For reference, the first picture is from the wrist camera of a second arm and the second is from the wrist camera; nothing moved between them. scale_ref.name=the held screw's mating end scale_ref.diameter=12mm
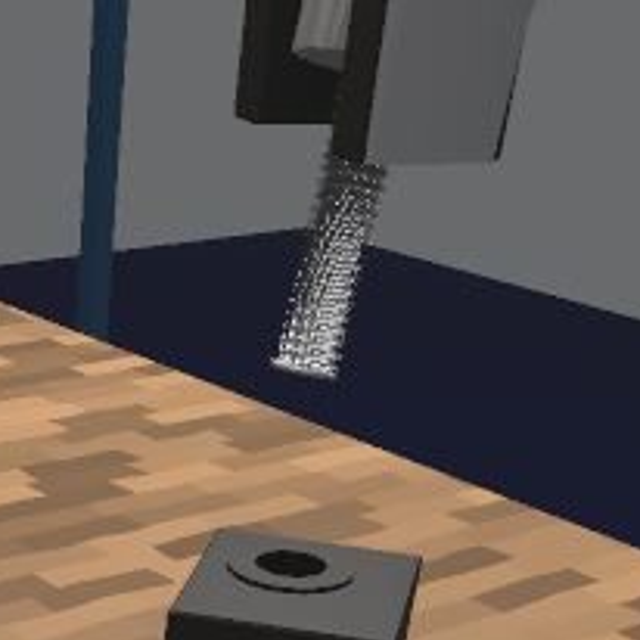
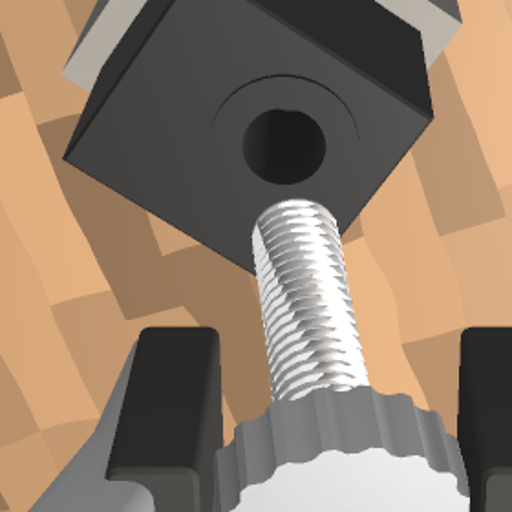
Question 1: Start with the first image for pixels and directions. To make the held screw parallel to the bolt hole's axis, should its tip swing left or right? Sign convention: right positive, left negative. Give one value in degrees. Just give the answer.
7
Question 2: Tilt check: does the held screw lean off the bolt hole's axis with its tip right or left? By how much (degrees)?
Left, 7°
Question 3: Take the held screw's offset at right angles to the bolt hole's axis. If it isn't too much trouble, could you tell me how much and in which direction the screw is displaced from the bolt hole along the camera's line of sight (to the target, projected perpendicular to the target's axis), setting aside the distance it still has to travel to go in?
1 mm away from the camera
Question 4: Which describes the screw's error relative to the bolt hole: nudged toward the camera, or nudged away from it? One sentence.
It's nudged away from the camera.
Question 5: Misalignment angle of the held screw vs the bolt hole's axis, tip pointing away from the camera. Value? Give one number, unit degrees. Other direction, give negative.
-12
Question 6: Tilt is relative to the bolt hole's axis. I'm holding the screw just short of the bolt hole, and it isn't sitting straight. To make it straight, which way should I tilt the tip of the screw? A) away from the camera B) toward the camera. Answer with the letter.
A
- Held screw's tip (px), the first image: (303, 373)
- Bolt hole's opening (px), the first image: (291, 563)
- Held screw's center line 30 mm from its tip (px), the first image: (353, 173)
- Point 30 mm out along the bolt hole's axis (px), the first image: (316, 391)
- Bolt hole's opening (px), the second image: (284, 146)
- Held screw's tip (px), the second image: (294, 230)
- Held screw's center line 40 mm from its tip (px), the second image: (329, 447)
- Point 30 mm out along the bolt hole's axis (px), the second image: (276, 234)
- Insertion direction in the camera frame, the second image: [0.00, -0.39, 0.92]
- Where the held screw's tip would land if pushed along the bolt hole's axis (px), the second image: (300, 136)
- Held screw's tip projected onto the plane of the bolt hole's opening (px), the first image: (276, 559)
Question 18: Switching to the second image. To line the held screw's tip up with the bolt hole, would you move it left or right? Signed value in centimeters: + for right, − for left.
-0.2
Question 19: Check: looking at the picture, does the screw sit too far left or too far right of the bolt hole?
Too far right
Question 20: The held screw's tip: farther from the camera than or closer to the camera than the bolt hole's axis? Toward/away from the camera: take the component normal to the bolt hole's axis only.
Closer
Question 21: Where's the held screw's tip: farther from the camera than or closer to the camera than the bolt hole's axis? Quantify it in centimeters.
Closer, 0.2 cm
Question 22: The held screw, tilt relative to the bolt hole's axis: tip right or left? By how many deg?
Left, 8°
